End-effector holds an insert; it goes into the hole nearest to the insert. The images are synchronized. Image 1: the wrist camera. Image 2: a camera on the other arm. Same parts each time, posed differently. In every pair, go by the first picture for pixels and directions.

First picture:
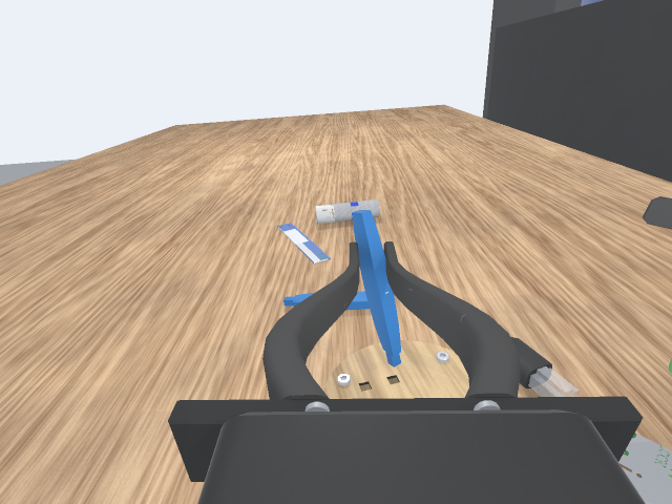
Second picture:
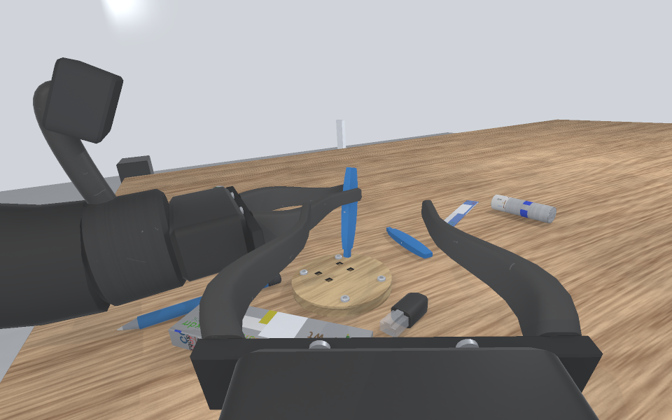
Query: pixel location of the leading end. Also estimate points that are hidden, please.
[394, 363]
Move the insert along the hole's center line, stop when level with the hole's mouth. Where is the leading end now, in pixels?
[394, 383]
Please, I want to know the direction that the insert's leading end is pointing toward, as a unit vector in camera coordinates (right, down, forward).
[0.23, 0.94, 0.24]
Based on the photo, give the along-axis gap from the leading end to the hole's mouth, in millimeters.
12 mm

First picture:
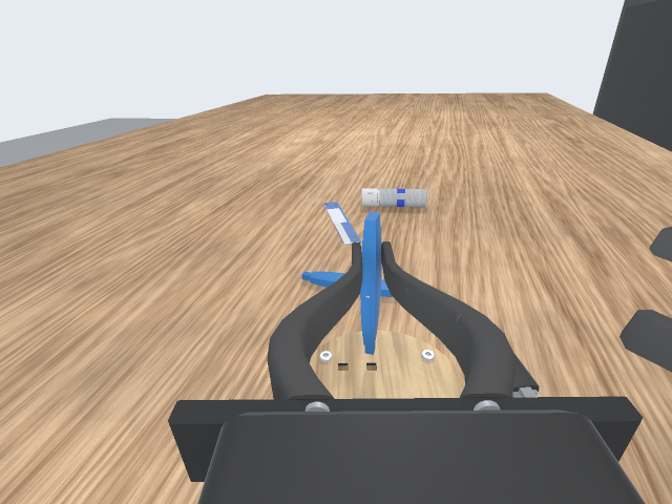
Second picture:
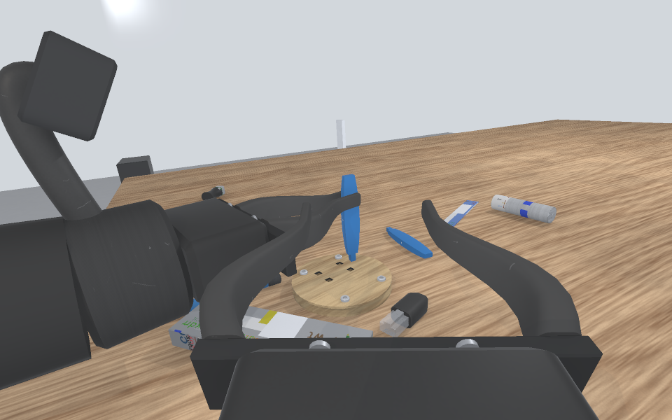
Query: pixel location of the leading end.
[370, 351]
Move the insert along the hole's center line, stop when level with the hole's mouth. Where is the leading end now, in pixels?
[369, 361]
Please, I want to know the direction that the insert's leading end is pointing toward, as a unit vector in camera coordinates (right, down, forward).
[0.03, 0.88, 0.48]
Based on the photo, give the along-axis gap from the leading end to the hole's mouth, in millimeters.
7 mm

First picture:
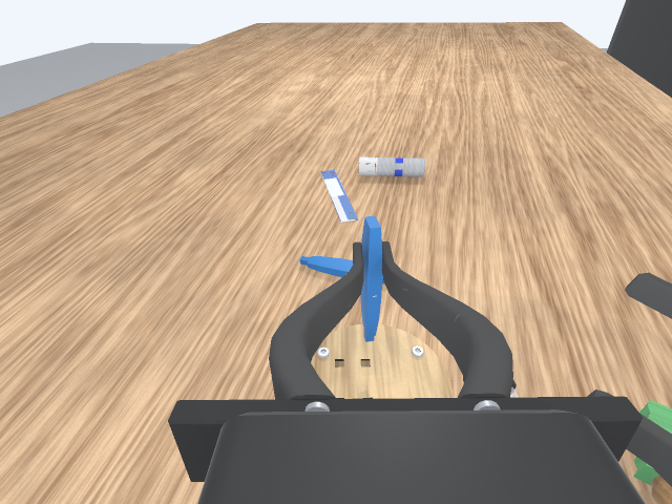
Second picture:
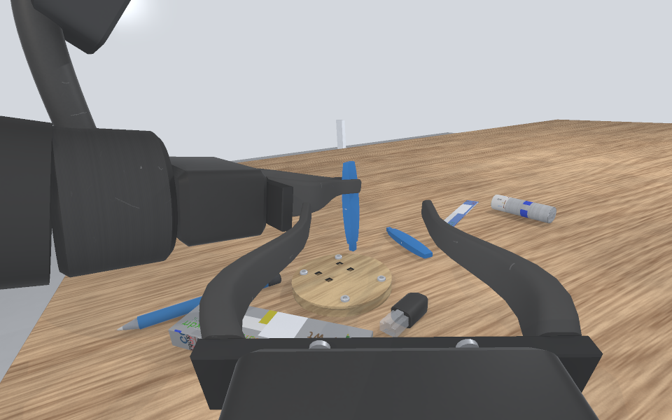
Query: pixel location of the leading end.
[368, 338]
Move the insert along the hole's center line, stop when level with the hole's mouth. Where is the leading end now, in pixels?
[368, 359]
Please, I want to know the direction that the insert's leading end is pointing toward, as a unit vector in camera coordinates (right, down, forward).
[0.03, 0.78, 0.62]
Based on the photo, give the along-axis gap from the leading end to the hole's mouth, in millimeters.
17 mm

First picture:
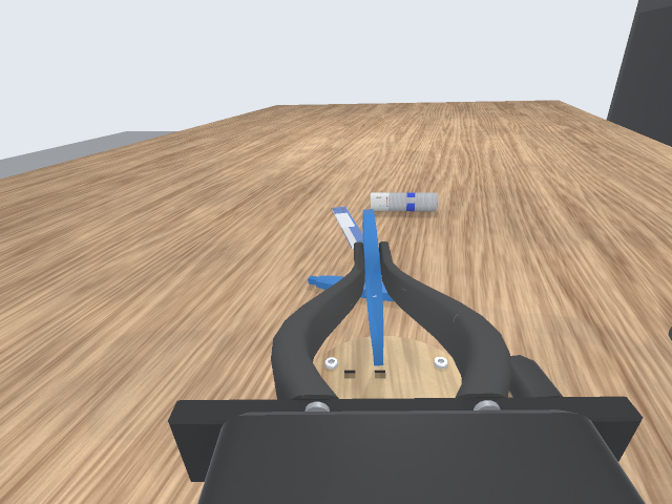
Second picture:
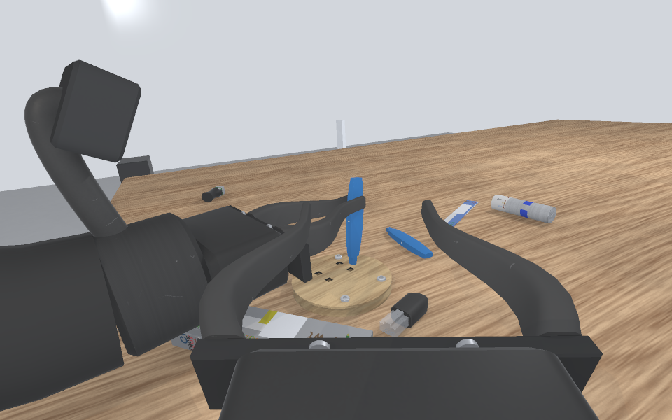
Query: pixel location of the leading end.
[378, 363]
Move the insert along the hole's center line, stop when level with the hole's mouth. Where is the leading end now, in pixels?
[378, 368]
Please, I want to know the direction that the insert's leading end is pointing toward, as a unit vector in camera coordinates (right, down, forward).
[0.09, 0.95, 0.30]
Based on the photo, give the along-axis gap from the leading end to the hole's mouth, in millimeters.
3 mm
